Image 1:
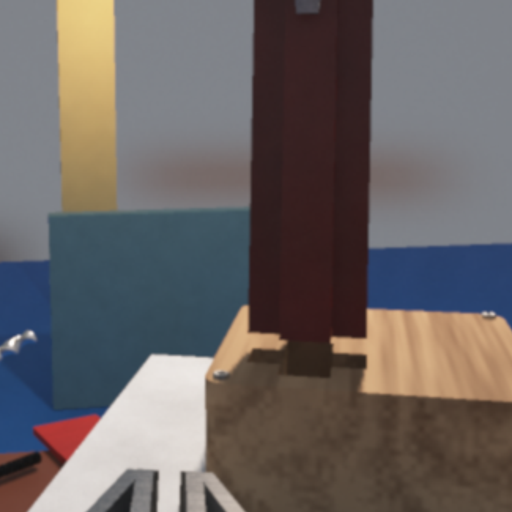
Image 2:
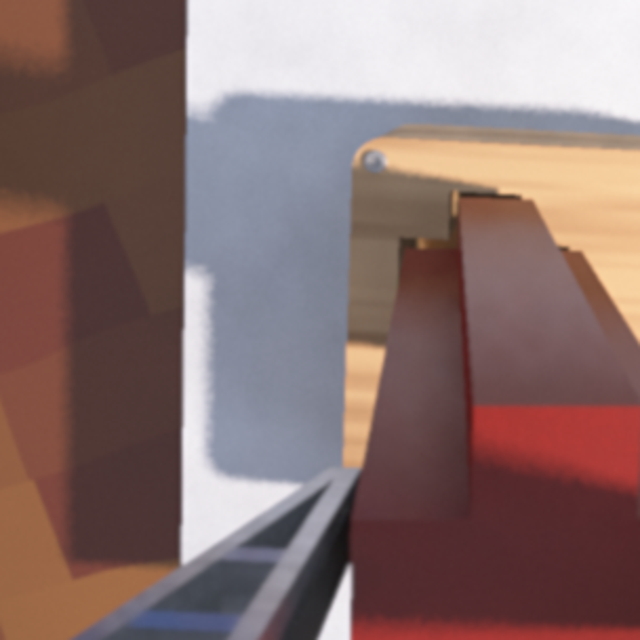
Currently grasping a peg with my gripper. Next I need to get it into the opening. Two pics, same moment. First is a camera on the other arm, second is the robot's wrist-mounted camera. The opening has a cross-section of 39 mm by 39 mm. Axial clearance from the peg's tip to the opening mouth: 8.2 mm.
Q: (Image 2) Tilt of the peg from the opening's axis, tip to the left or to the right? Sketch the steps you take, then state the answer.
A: Tip at (493, 285)
50 mm back along its center line: (506, 357)
If it were straight, that would be at (473, 355)
The difference has a component of 33.1 px to the right
At about 5.87 px/mm, that's 33.1 / 5.87 = 5.6 mm
Its rear end leans asin(5.6 / 50) = 6° that way, so its tip points to the left
So: left
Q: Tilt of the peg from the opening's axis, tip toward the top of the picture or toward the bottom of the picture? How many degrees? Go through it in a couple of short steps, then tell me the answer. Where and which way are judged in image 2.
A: Tip at (493, 285)
50 mm back along its center line: (506, 357)
If it were straight, that would be at (473, 355)
The difference has a component of 2.7 px toward the bottom of the picture
At about 5.71 px/mm, that's 2.7 / 5.71 = 0.5 mm
Its rear end leans asin(0.5 / 50) = 1° that way, so its tip points toward the top of the picture
So: 1 degree up
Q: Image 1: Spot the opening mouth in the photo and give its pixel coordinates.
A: (307, 358)
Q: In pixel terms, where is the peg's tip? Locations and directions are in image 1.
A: (307, 332)
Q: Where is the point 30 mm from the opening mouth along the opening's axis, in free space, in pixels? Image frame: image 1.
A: (308, 270)
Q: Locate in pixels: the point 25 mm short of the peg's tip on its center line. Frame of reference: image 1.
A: (308, 258)
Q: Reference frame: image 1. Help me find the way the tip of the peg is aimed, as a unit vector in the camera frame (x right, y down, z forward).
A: [-0.02, 1.00, 0.00]
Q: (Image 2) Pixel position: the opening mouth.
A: (482, 277)
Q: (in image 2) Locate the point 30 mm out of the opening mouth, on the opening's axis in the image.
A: (470, 311)
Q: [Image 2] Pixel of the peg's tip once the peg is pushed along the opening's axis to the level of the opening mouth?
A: (495, 276)
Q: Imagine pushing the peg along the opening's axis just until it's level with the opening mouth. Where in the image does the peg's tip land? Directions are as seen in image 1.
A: (307, 355)
